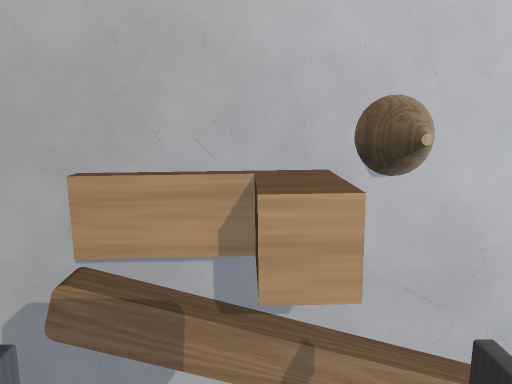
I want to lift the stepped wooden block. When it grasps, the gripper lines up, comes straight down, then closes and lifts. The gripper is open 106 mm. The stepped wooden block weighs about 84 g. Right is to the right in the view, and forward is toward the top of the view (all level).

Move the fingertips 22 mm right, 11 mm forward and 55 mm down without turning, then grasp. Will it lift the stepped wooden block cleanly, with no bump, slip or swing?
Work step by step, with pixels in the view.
Open fingertips: (161, 252) and (450, 251)
Their height above the table: 59 mm
Way in: clear.
The fingers overlap it by 7 mm from their tips.
Width at the pads: 36 mm
Once gripped, the pads press on it head-on.
Weight: about 84 g
Center of mass: (255, 222), 18 mm horizontally from the middle of where it's gripped
The pads can hold that.
Answer: Yes.
